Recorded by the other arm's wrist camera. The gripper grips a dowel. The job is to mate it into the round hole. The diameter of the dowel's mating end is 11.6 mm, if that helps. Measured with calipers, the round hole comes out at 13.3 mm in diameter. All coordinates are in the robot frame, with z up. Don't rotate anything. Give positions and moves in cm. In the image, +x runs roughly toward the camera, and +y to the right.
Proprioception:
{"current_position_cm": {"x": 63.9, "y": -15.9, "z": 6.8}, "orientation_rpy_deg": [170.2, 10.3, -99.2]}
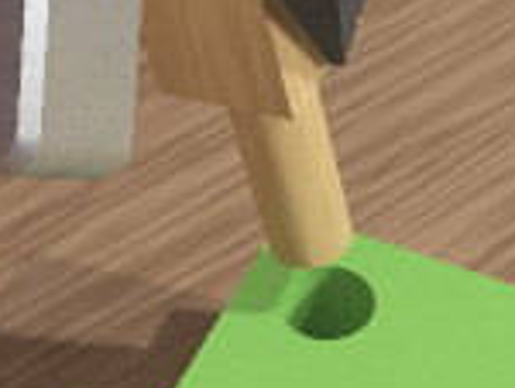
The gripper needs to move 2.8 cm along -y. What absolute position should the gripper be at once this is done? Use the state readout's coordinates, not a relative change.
{"x": 63.9, "y": -18.7, "z": 6.8}
